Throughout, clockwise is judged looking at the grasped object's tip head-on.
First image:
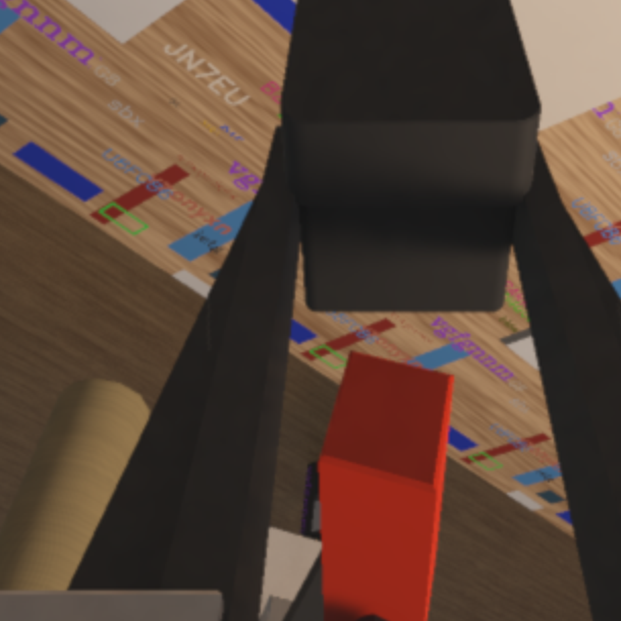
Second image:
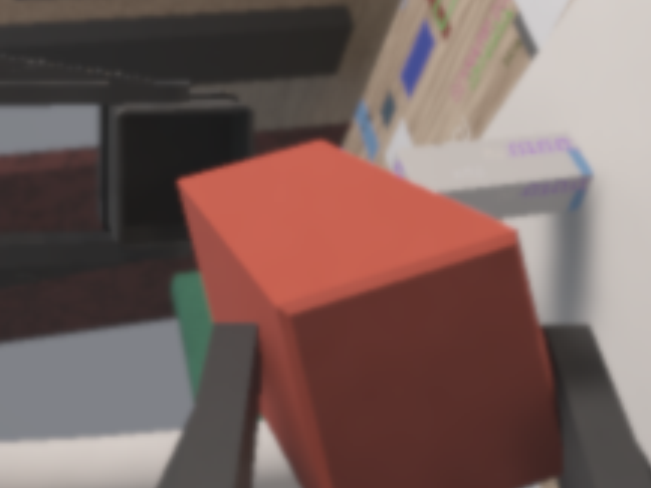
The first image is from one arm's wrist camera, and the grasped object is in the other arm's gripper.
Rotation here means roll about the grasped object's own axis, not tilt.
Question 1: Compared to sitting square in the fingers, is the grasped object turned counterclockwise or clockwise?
Clockwise
